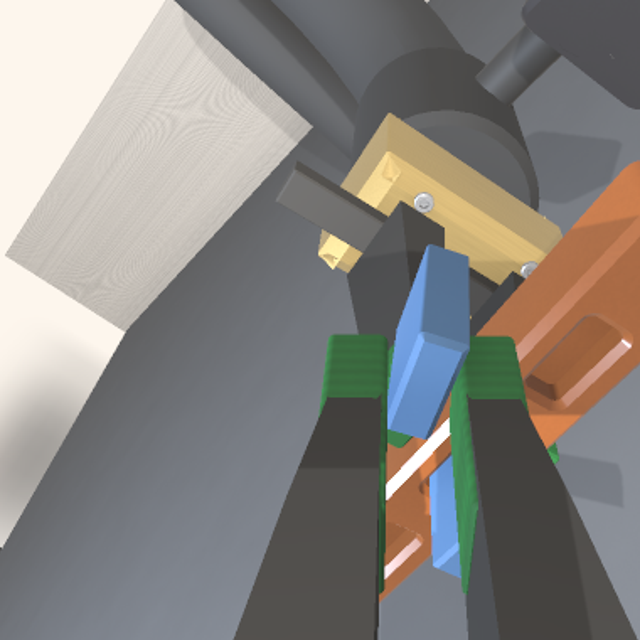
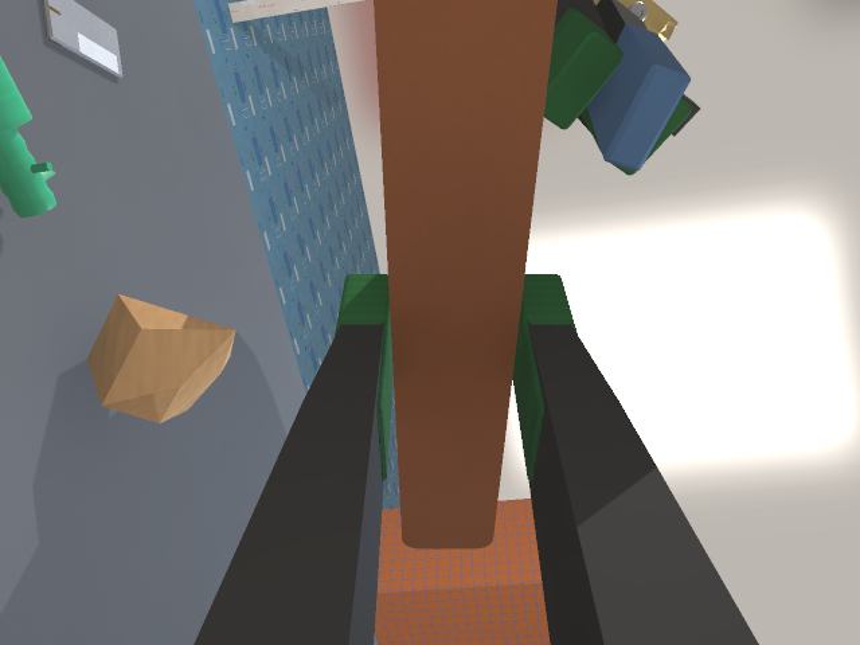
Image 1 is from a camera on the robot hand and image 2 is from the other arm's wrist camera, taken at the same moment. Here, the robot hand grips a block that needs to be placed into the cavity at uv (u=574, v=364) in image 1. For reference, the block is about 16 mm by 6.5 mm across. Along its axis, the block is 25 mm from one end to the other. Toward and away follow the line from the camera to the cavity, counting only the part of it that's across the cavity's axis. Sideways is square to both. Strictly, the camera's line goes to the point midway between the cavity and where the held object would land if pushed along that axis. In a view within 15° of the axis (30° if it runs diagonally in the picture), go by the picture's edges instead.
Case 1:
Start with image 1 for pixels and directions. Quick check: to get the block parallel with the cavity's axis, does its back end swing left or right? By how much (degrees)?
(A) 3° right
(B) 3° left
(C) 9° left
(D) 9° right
A

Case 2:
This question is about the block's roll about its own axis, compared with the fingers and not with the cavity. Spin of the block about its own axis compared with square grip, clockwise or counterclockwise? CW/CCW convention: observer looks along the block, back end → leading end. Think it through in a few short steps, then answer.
Across its leading end, its midline runs from x=416, y=288 to x=447, y=298
Square in the fingers, that would run from x=415, y=292 to x=448, y=294
So it's rolled about 16° clockwise
Answer: clockwise

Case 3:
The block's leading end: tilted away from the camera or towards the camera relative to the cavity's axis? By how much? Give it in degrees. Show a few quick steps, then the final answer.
If it were straight, the block would be seen about 32° from end-on
It's seen about 29° from end-on
Its back end leans 32 - 29 = 3° towards the camera, so its leading end points away from the camera
Answer: 3° away

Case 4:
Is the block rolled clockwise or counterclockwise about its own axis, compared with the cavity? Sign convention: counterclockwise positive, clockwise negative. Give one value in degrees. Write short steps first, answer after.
Across its leading end, its midline runs from x=416, y=288 to x=447, y=298
Matched to the cavity, that would run from x=418, y=284 to x=445, y=301
So it's rolled about 17° counterclockwise
Answer: 17

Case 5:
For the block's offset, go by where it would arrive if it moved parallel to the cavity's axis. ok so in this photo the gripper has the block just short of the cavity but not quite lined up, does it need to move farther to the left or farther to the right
farther to the right

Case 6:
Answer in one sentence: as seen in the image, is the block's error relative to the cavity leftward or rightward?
Its error is leftward.

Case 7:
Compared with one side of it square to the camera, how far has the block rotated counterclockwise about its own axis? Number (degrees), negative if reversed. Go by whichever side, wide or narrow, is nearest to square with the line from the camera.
-15

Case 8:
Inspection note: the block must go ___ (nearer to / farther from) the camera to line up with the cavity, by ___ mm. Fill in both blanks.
Farther from, 21.3 mm

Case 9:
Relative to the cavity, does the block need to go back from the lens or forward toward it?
Back from the lens, 21.3 mm.

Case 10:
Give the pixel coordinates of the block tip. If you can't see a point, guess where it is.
x=431, y=293

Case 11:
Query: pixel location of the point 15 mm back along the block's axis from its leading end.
x=427, y=347

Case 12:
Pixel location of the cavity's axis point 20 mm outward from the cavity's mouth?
x=598, y=445

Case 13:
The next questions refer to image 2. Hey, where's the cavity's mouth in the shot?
x=458, y=126

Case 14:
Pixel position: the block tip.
x=646, y=122

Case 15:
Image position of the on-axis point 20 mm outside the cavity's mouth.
x=453, y=82

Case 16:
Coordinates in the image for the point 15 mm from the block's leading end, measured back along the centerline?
x=629, y=90

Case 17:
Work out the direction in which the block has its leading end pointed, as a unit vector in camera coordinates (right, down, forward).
[-0.08, 0.63, -0.77]

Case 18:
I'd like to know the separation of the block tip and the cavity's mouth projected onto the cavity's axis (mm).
3.0

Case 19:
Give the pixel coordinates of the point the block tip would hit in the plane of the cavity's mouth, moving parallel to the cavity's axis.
x=651, y=130

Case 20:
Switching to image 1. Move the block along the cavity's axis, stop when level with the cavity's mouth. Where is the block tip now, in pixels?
x=431, y=283
